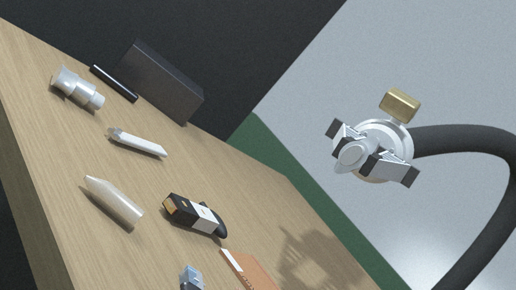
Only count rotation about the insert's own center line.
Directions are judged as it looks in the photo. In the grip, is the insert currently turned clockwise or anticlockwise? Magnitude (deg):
clockwise, 18.3 degrees
